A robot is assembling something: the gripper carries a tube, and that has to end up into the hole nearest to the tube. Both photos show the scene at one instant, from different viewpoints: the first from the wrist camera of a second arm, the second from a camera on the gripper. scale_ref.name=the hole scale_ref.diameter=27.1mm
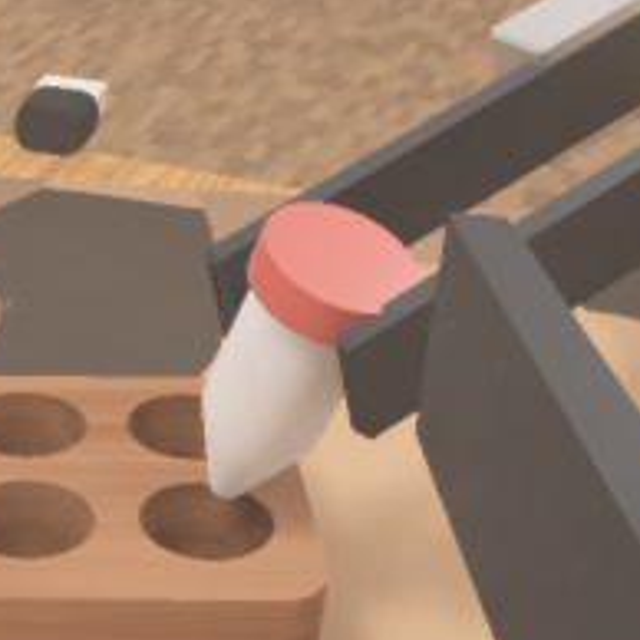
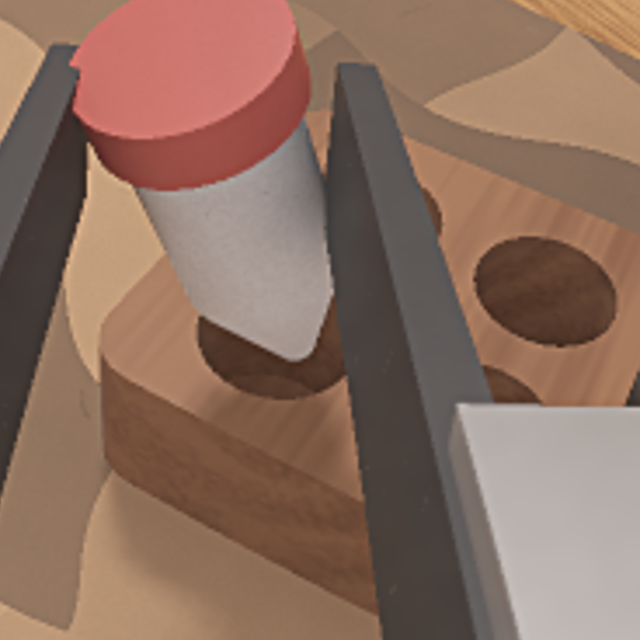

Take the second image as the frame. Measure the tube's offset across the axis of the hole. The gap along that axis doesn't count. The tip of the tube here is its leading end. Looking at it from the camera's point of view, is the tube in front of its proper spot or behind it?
front
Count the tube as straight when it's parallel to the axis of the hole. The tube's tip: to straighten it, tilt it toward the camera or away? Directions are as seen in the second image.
Toward, by 7°.
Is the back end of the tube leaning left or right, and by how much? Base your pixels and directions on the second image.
Left, 18°
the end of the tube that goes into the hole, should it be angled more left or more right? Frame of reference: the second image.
left
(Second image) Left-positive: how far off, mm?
-3.2 mm
